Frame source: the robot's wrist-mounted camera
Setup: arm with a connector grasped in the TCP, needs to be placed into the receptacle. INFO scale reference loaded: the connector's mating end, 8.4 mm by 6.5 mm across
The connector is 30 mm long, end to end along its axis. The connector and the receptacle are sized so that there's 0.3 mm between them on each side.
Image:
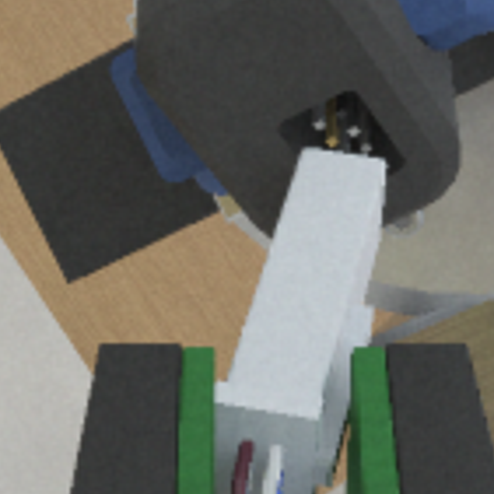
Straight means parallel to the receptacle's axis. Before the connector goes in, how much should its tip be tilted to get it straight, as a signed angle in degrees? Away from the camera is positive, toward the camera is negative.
-3°
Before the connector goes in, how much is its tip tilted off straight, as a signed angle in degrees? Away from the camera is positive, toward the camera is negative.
+3°
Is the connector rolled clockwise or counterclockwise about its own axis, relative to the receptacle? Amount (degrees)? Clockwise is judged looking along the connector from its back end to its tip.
clockwise, 33 deg
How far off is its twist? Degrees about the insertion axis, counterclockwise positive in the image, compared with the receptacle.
-33
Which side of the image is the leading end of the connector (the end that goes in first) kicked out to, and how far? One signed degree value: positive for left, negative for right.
-12°
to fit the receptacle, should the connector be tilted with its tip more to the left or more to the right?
left
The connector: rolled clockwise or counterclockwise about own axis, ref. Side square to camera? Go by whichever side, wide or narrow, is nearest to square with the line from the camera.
counterclockwise
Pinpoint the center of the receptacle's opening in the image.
(342, 146)
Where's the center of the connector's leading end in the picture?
(341, 195)
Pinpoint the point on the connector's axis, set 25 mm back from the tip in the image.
(276, 414)
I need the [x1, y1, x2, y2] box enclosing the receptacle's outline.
[273, 86, 409, 202]
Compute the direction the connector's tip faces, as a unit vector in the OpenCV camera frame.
[0.21, -0.65, 0.73]
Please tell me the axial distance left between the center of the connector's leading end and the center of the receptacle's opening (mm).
6 mm
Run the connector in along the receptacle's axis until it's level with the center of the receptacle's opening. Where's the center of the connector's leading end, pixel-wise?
(338, 147)
